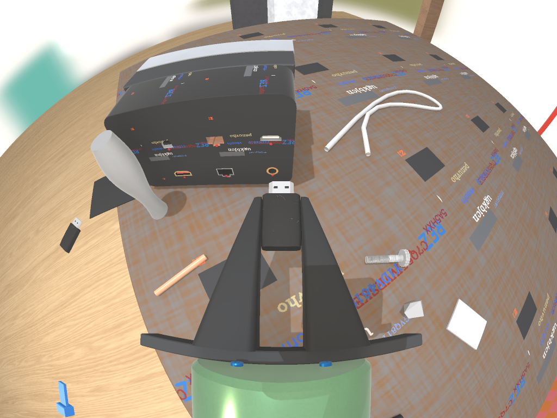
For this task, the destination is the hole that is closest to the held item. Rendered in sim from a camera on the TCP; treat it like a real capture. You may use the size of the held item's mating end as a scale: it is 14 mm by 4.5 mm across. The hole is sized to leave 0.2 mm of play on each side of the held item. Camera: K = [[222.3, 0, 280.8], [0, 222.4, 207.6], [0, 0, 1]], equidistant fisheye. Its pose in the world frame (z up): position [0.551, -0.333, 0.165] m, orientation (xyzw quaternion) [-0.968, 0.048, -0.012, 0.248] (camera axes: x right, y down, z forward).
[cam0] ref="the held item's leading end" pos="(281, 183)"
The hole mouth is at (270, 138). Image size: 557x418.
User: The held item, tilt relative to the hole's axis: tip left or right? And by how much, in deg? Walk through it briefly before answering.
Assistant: Tip at (281, 183)
30 mm back along its center line: (281, 231)
If it were straight, that would be at (281, 231)
The difference has a component of 0.0 px left
At about 1.97 px/mm, that's 0.0 / 1.97 = 0.0 mm
Its tail end leans asin(0.0 / 30) = 0° that way
=> 0°
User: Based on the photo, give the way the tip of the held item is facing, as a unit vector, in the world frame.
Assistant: [0.10, 0.99, 0.00]
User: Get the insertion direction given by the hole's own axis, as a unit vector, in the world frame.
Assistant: [0.10, 1.00, 0.00]
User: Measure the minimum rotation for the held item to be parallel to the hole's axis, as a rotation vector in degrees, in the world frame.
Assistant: [0, 0, 0]
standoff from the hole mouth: 37.6 mm
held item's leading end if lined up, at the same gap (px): (268, 183)
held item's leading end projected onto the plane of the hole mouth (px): (281, 138)
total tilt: 0°
